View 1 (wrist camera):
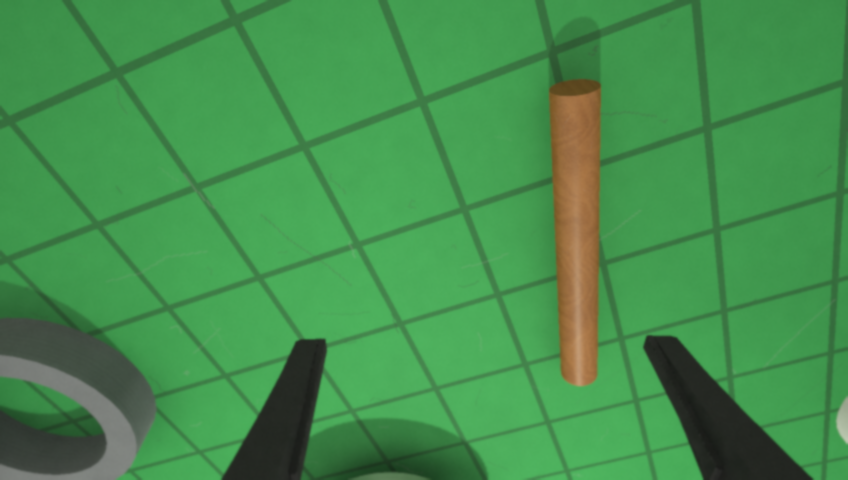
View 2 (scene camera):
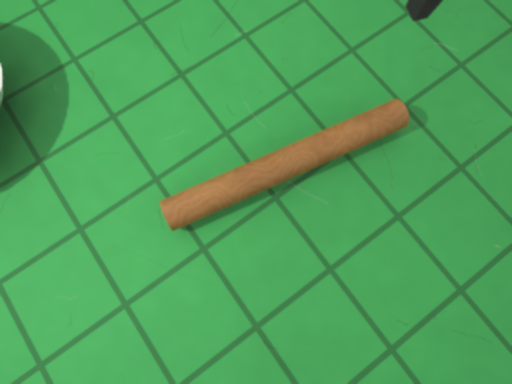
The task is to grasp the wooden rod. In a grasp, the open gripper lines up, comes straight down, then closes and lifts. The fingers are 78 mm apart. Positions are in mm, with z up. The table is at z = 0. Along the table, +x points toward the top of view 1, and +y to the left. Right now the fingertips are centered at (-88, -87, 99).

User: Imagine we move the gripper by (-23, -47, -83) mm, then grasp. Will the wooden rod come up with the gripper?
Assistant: No

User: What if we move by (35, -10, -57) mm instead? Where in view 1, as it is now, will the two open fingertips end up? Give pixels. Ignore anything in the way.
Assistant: (377, 123) and (636, 121)

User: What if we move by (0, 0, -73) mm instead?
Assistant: (356, 201) and (571, 199)

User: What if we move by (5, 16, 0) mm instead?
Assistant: (256, 330) and (580, 327)

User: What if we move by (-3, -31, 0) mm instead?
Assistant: (450, 350) and (763, 347)

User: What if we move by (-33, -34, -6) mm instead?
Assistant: (457, 409) and (724, 406)

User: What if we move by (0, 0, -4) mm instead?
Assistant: (328, 333) and (638, 330)

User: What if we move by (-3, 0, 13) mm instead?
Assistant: (321, 394) and (664, 391)

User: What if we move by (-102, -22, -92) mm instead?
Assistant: (419, 362) and (575, 360)
